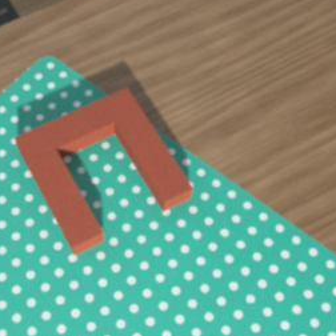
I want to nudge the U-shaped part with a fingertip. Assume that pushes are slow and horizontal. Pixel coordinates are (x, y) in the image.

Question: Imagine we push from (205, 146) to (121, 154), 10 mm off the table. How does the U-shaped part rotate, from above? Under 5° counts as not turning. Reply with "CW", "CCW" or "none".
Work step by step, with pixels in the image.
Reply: In the image, it goes mostly left.
The center of mass is at (97, 160).
The push's line passes through the center of mass.
Pushing left, through the center of mass, slides it with almost no turn.
Answer: none
